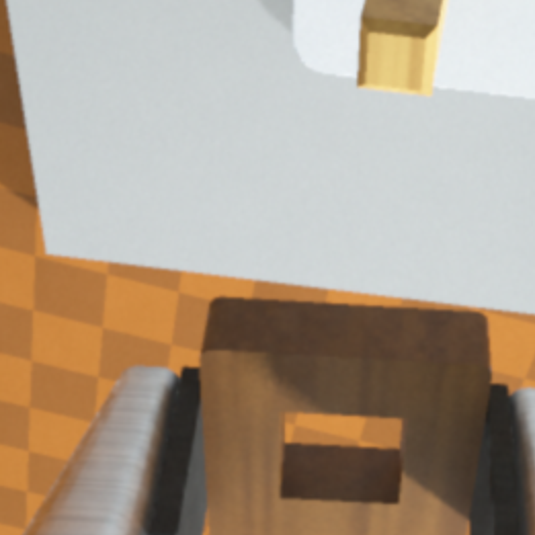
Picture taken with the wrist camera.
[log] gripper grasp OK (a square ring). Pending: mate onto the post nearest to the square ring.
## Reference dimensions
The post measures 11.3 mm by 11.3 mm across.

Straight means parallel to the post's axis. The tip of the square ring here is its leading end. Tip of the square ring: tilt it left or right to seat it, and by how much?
Right by 6°
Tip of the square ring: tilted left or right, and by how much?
Left by 6°
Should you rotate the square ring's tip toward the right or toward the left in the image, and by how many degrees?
Toward the right, 6°
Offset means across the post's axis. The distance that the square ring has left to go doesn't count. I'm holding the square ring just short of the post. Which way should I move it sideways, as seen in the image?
Left.
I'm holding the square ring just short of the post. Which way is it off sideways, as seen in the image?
Right.
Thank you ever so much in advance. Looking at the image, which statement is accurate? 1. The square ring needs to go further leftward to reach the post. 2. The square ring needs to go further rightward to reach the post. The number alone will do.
1
